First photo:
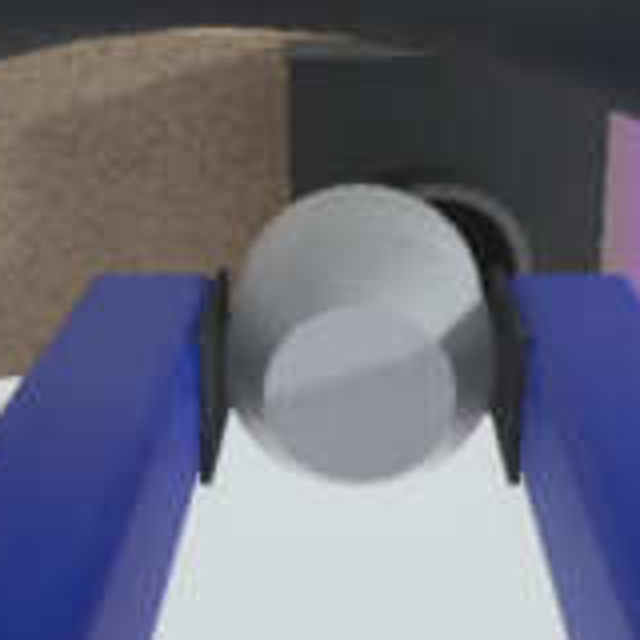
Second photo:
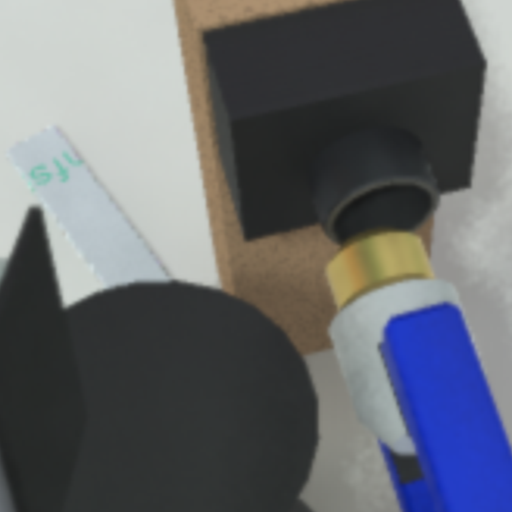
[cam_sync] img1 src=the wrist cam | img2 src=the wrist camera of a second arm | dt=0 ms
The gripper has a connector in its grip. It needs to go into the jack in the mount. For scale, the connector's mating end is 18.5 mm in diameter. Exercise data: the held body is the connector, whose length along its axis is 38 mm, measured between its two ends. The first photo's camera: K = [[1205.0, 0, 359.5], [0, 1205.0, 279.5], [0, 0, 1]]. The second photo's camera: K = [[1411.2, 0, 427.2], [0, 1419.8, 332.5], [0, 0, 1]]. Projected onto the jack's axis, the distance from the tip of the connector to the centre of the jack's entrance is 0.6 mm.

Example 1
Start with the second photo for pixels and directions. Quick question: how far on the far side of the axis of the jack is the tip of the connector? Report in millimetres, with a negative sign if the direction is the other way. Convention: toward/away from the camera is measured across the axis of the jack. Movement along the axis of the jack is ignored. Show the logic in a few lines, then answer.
The second photo: tip at (370, 246), jack at (382, 214)
The first photo: tip at (359, 261), jack at (436, 278)
Let g be the gap along the axis, d the offset away from the second photo's camera, and s the offset to the right in the second photo
s ≈ -4.0 mm
In the second photo it looks 4.6 mm out along the axis: 0.86 g + 0.51 d = 4.6
In the first photo it looks -7.0 mm across the axis (right is positive): -0.97 d - 0.23 s = -7.0
Solving: g = 0.5 mm, d = 8.2 mm
Answer: 8.2

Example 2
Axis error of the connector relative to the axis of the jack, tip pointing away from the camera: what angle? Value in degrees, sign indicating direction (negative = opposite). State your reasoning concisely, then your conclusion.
If it were straight, the connector would be seen about 60° from end-on
It's seen about 64° from end-on
Its tail end leans 64 - 60 = 4° further from the camera, so its tip points nearer to the camera
Answer: -4
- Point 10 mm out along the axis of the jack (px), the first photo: (449, 306)
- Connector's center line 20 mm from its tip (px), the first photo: (360, 321)
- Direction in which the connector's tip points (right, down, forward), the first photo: [0.00, -0.30, 0.95]
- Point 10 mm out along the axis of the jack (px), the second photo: (399, 261)
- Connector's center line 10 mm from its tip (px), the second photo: (386, 293)
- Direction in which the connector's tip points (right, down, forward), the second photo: [-0.31, -0.88, 0.37]
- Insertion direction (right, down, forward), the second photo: [-0.30, -0.85, 0.43]
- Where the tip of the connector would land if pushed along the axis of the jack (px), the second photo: (369, 243)
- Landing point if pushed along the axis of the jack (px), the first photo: (359, 259)
